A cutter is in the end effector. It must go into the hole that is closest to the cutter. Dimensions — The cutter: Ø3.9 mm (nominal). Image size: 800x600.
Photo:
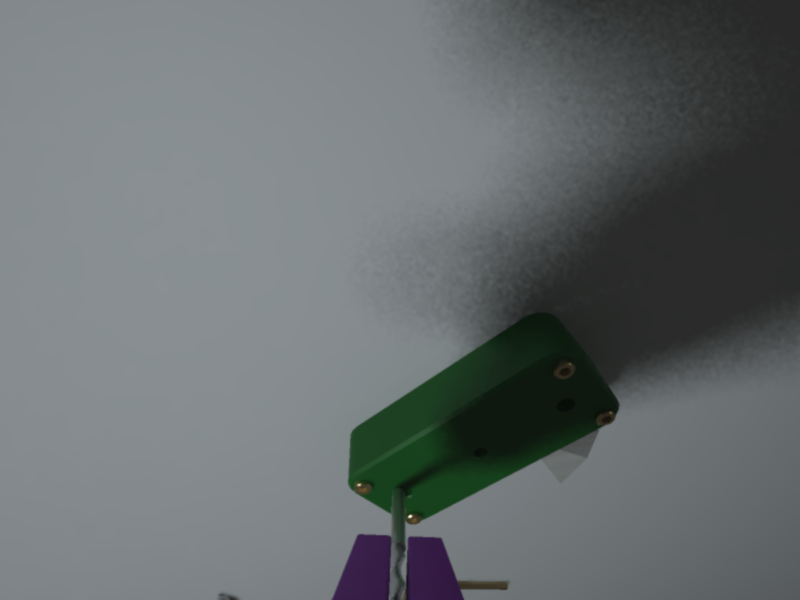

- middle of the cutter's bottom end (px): (398, 493)
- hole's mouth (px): (406, 493)
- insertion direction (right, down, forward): [-0.06, -0.54, 0.84]
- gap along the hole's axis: 2.0 mm
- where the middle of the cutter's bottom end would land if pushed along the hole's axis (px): (398, 487)
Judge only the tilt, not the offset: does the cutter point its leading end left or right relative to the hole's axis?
right
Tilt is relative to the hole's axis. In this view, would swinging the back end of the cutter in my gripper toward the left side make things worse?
Yes
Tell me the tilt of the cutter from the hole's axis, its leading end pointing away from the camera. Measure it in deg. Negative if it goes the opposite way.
+33
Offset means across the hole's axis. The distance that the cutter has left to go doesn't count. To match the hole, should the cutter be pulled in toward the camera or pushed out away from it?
Pushed out
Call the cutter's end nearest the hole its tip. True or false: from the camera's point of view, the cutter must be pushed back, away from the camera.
True
